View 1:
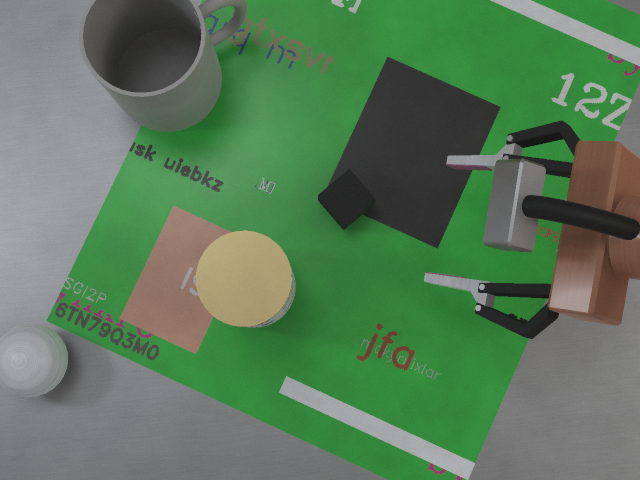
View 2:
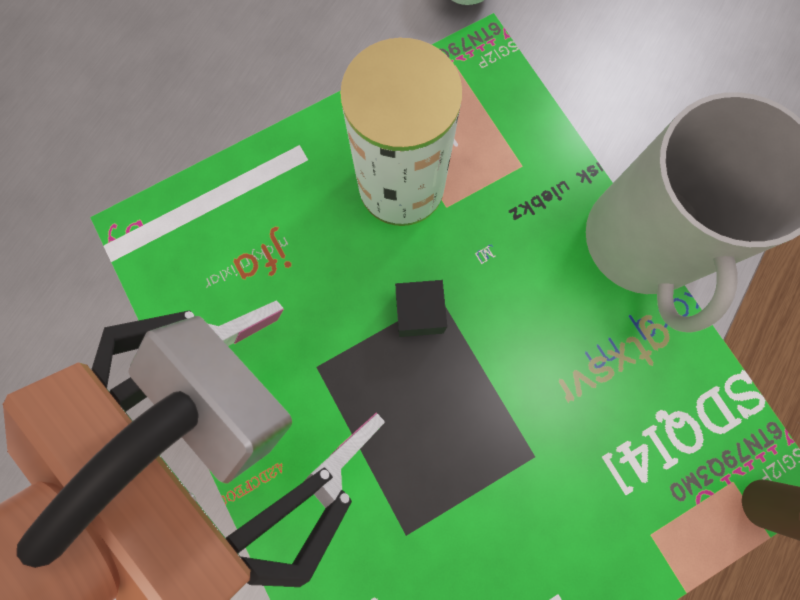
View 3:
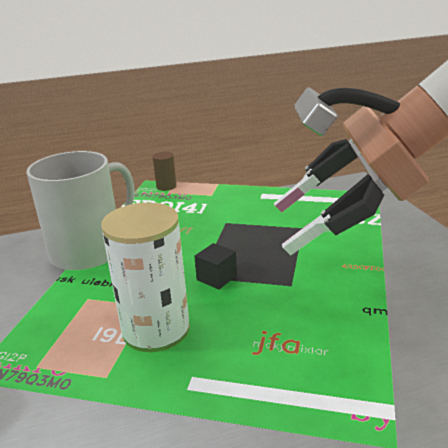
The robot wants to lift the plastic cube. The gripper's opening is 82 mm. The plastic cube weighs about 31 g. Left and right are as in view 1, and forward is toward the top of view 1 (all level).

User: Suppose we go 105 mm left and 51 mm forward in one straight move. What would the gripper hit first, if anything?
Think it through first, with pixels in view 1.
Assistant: Path of the gripper's tip: [440, 219] to [301, 153]
Height above the table: 66 mm to 66 mm
Nothing is in the way.
Answer: Nothing
